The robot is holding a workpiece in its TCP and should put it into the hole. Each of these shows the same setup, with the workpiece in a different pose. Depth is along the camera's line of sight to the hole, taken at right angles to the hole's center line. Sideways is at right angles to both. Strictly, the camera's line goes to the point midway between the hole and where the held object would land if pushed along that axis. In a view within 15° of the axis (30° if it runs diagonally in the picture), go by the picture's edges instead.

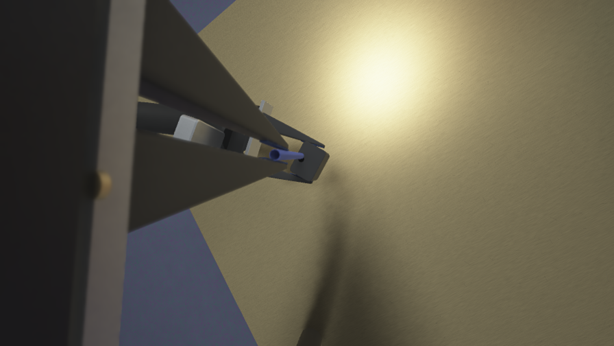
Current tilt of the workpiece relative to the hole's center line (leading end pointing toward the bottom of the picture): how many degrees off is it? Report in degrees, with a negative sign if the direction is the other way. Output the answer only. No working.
-2

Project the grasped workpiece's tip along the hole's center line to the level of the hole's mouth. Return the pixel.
[301, 156]

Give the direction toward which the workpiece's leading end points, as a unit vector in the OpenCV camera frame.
[0.10, -0.08, 0.99]

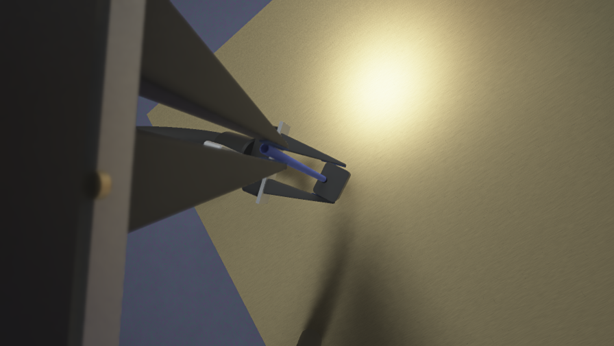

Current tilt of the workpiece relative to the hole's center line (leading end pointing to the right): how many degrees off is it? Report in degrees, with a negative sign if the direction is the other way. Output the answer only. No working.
6

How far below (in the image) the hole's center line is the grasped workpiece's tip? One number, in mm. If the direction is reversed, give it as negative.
-1.2

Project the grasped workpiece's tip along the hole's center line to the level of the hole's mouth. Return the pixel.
[324, 178]

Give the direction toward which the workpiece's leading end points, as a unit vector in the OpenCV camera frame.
[0.36, 0.18, 0.92]

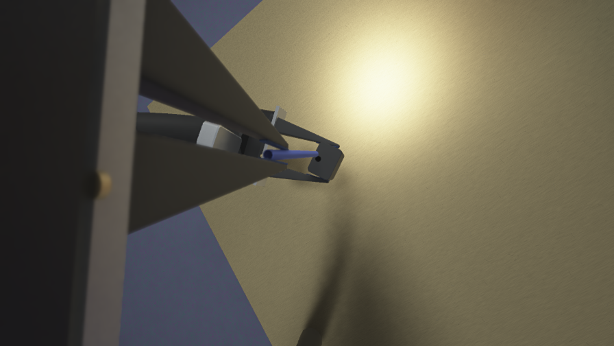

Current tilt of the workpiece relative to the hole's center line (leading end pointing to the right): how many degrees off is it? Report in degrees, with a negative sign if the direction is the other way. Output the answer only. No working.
1

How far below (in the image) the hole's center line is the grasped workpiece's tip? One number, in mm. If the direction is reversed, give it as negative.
-4.1

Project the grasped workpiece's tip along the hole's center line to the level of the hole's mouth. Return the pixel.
[318, 155]

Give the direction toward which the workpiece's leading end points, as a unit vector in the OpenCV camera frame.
[0.27, -0.10, 0.96]

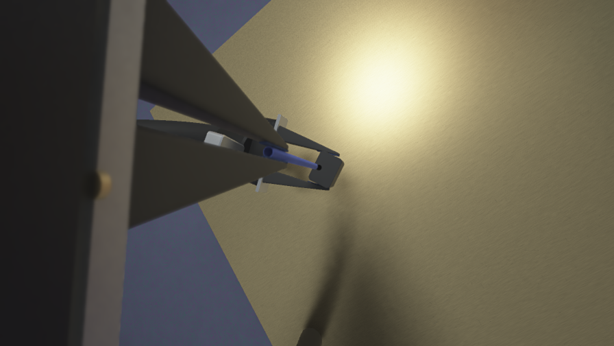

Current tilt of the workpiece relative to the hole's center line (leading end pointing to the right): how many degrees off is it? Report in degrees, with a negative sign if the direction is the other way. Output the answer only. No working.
0

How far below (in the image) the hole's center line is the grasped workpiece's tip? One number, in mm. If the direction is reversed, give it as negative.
0.0

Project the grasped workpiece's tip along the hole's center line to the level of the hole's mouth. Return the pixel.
[318, 167]

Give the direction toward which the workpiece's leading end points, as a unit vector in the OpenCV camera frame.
[0.26, 0.04, 0.96]

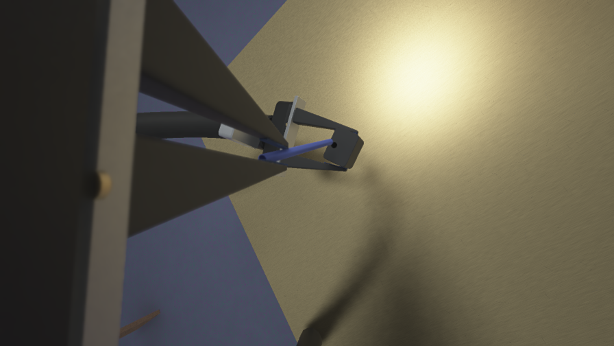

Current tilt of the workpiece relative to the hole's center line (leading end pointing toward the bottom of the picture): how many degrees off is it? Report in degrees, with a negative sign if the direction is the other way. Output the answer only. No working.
-14

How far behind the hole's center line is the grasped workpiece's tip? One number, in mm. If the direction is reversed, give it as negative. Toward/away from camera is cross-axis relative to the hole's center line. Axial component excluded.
0.9

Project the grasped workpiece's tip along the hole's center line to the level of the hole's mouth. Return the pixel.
[333, 144]

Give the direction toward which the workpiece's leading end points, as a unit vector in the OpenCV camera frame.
[0.44, -0.22, 0.87]

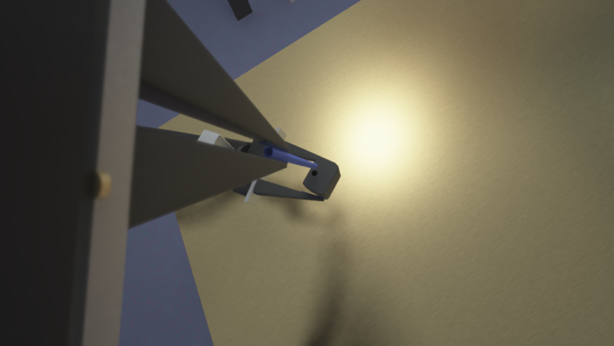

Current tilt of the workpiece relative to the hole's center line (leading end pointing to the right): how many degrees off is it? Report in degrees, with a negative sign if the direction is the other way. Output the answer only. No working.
3

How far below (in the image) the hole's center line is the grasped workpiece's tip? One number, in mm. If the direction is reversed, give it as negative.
-4.8

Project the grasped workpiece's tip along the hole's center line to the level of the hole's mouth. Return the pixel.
[316, 169]

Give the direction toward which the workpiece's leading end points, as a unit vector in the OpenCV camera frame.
[0.26, 0.04, 0.96]

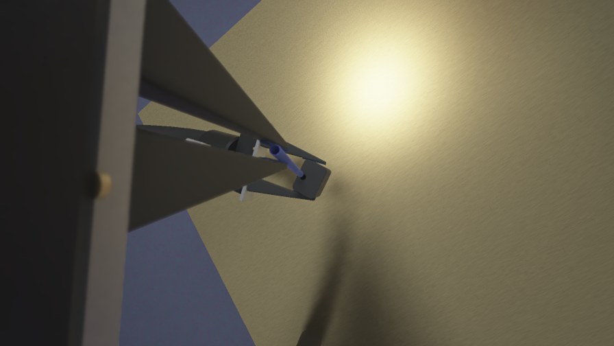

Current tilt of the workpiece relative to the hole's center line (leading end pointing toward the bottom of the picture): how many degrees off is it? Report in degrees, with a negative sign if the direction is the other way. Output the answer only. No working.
6

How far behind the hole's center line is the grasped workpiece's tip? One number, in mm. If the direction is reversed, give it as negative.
1.4

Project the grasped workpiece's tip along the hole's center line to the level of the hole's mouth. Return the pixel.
[302, 174]

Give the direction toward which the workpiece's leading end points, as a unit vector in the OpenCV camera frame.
[0.09, 0.12, 0.99]

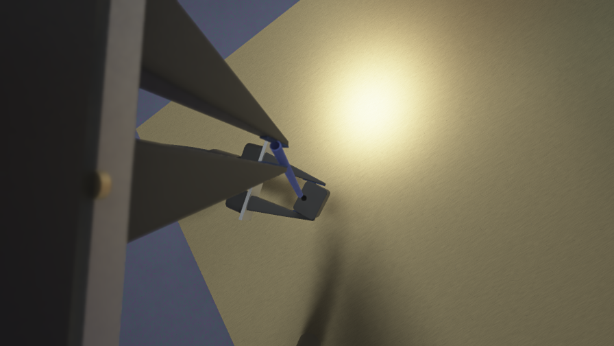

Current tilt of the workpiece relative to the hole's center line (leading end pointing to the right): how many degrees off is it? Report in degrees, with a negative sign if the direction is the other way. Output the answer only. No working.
-8

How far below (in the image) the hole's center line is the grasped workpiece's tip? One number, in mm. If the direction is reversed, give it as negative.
-4.0

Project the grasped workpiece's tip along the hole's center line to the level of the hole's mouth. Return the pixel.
[304, 194]

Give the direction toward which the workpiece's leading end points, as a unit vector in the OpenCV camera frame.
[0.09, 0.34, 0.94]
